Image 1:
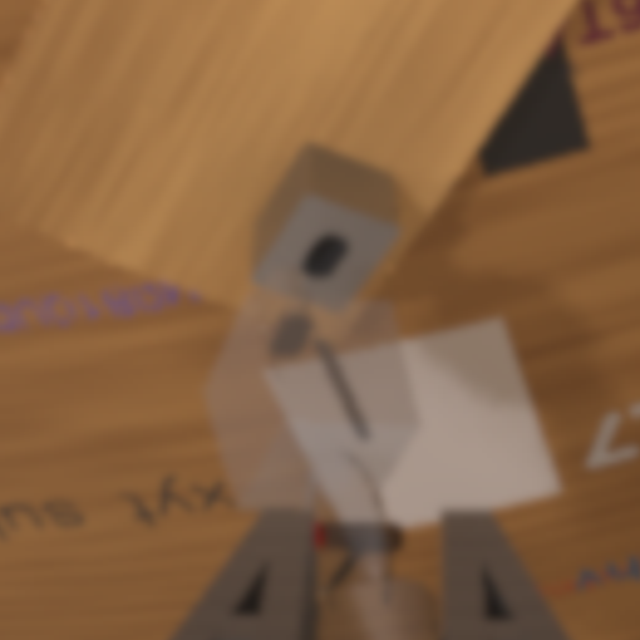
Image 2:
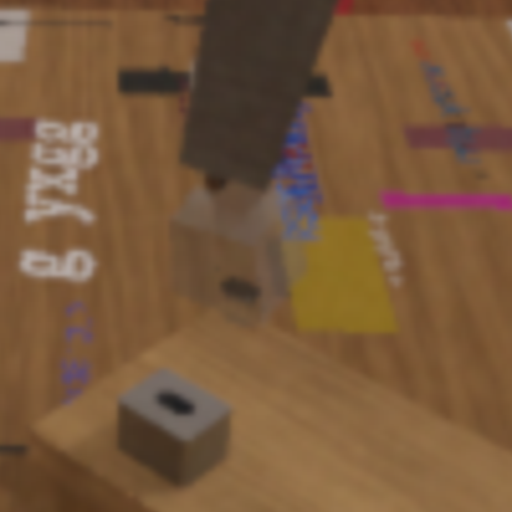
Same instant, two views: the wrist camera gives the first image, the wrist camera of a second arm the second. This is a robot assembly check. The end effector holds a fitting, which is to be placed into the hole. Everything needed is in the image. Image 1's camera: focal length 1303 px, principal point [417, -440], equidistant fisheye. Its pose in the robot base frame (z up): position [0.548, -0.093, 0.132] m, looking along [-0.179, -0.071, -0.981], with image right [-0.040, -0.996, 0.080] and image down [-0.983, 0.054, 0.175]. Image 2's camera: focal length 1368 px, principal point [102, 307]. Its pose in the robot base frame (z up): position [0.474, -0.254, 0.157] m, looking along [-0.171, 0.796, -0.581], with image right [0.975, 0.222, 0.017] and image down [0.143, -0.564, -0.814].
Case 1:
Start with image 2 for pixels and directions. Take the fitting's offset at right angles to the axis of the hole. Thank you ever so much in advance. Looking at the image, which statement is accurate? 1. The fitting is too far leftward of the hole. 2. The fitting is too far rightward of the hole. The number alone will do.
2
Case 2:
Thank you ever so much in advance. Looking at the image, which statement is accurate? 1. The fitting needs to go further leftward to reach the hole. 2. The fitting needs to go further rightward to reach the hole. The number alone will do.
1
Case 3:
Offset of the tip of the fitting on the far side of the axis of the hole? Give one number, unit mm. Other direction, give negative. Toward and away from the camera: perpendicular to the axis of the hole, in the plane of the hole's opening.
3
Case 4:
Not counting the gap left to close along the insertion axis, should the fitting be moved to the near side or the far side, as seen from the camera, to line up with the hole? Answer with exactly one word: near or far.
near
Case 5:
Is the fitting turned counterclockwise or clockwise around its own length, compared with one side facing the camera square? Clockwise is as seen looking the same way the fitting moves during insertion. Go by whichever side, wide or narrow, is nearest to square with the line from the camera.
clockwise
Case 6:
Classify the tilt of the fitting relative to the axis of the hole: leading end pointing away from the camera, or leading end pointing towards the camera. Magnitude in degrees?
away, 9°
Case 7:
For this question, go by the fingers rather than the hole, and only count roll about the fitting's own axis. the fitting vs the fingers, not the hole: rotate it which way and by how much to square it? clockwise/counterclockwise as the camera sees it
counterclockwise, 21°
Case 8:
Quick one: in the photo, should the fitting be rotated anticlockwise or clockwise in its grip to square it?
It should be rotated anticlockwise in its grip.
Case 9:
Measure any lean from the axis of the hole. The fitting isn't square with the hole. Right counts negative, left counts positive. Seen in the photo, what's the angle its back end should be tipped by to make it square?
-8°
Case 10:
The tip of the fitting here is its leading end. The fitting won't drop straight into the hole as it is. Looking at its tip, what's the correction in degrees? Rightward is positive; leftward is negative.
-8°
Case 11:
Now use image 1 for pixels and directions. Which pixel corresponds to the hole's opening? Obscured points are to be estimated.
[324, 256]
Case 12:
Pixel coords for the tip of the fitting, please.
[279, 288]
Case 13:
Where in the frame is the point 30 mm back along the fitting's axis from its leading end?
[348, 540]
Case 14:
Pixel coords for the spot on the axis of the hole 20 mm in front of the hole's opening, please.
[329, 382]
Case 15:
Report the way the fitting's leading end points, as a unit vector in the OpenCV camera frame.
[-0.26, -0.28, 0.92]
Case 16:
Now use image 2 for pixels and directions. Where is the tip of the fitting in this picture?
[243, 318]
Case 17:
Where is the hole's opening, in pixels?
[174, 403]
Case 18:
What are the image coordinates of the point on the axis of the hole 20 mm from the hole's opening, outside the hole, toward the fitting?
[181, 300]
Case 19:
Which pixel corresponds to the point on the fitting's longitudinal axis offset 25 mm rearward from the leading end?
[231, 192]
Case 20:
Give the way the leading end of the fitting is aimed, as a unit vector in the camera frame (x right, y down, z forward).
[0.14, 0.71, 0.69]
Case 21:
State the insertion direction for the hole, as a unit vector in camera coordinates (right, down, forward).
[-0.02, 0.81, 0.58]
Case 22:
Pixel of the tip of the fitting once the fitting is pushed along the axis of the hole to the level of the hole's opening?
[236, 396]
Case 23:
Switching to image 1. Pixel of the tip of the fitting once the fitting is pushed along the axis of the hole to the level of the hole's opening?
[281, 195]
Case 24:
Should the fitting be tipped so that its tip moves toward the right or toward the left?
Its tip should move toward the right.
